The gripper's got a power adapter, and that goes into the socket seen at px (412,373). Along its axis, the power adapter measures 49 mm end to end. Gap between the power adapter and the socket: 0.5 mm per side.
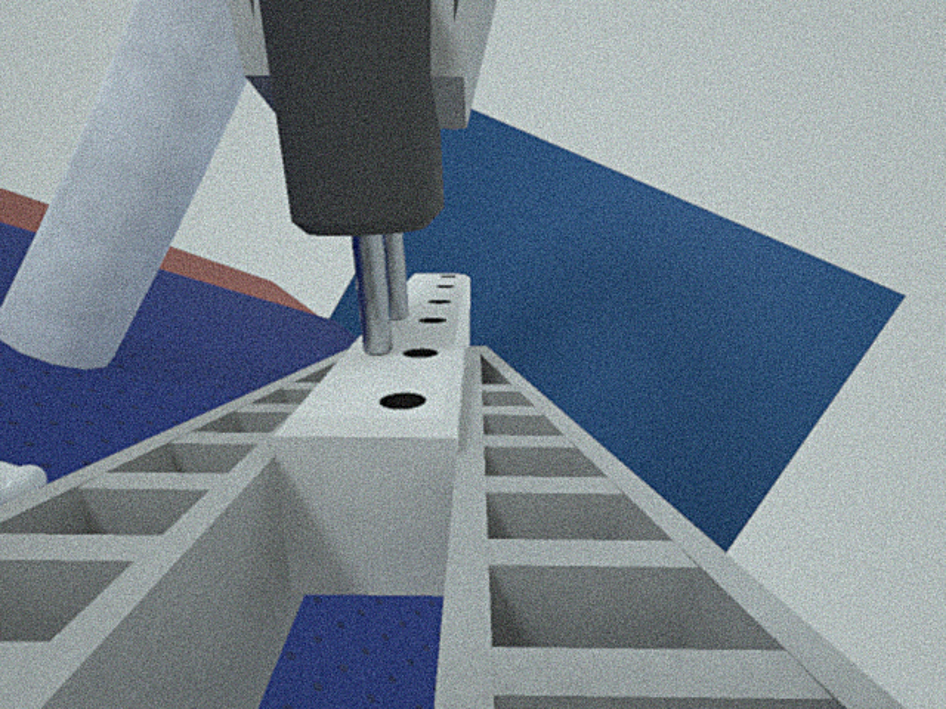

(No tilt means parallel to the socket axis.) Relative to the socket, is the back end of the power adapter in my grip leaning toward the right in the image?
No
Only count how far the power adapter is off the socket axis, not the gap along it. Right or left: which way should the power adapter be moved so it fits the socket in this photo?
right
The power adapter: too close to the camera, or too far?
Too far
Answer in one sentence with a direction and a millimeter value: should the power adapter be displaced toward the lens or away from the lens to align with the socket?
It should be displaced 19.1 mm toward the lens.
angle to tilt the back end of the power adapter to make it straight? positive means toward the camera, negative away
-2°
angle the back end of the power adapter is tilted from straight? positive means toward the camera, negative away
+2°
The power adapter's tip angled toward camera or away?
away
